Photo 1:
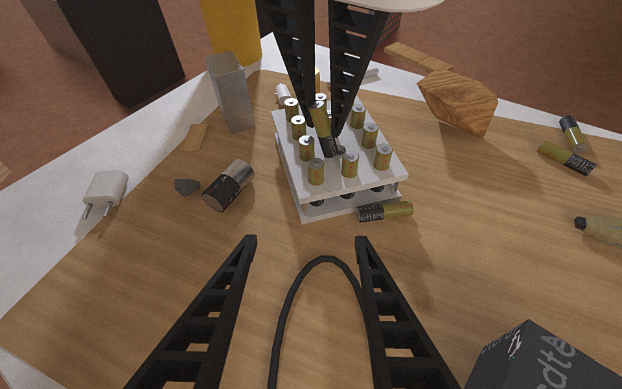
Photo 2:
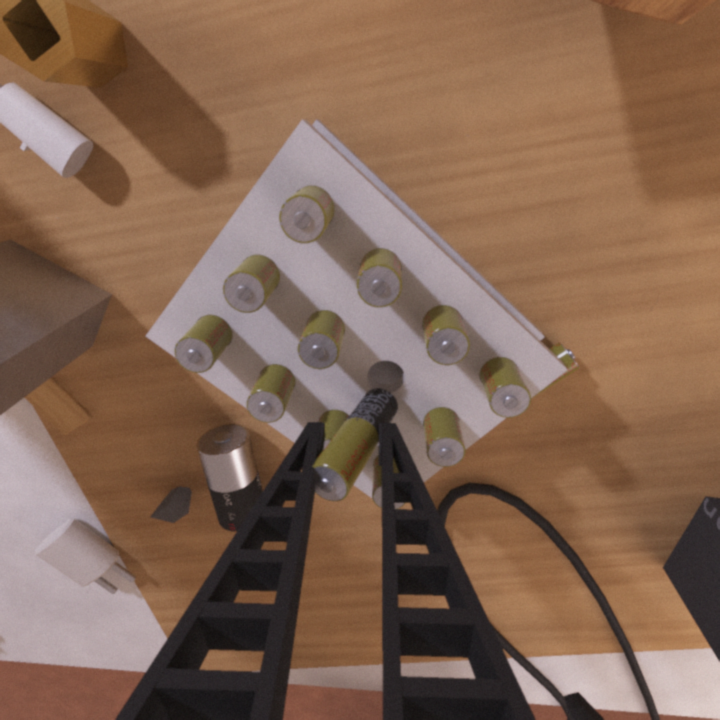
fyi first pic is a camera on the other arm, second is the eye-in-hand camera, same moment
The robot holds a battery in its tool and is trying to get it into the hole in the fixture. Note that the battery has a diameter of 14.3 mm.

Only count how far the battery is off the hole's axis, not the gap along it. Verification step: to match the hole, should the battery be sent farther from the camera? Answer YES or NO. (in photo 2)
NO
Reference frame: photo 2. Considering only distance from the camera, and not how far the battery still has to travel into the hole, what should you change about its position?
Move it closer to the camera
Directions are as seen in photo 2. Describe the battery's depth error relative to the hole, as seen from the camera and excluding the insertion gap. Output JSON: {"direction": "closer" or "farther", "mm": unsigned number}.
{"direction": "farther", "mm": 10.5}
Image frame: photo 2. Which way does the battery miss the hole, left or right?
left
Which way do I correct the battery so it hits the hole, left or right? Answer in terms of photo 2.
right
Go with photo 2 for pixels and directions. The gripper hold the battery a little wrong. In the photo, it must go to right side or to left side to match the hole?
Right side
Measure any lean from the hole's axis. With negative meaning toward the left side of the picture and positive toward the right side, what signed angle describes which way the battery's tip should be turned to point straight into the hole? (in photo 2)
-18°
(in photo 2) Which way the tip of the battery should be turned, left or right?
It should be turned to the left.
